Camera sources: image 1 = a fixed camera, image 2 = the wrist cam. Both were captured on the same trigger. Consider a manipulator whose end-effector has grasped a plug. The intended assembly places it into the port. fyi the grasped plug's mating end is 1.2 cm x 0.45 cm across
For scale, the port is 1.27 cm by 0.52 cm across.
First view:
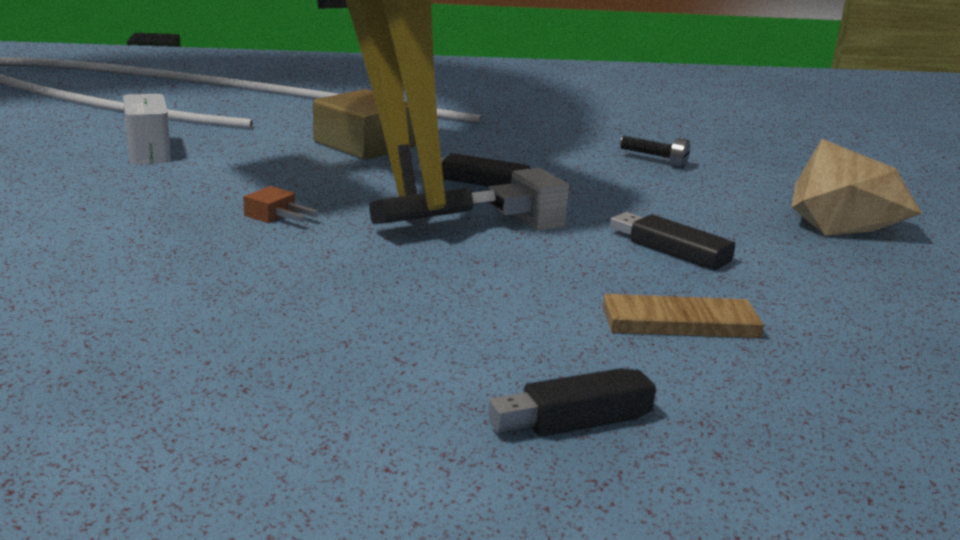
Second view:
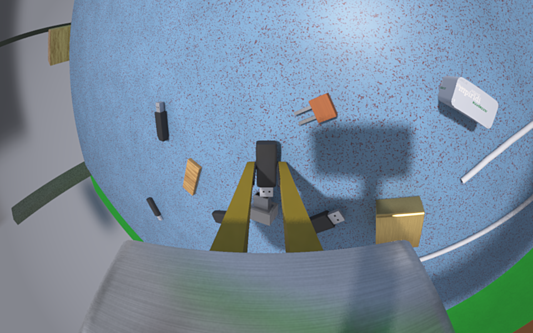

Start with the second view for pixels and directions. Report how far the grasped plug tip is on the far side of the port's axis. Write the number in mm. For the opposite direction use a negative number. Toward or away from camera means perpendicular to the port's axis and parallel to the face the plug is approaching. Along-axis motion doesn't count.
-2.3
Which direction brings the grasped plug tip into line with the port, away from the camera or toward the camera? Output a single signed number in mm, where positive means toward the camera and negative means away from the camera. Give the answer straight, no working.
-2.3
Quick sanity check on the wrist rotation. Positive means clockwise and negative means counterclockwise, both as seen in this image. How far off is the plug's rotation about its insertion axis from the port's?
-26°
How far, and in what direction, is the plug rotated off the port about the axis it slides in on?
26 degrees counterclockwise
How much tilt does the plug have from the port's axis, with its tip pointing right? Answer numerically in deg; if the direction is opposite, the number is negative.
0
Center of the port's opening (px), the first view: (496, 200)
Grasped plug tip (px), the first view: (488, 197)
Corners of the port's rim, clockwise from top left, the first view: (489, 190), (504, 200), (503, 211), (488, 201)
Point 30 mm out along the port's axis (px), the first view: (433, 209)
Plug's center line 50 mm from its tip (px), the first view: (382, 211)
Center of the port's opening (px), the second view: (262, 195)
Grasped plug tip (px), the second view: (266, 195)
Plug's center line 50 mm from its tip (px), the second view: (266, 145)
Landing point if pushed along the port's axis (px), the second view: (266, 196)
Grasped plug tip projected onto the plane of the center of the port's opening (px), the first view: (491, 196)
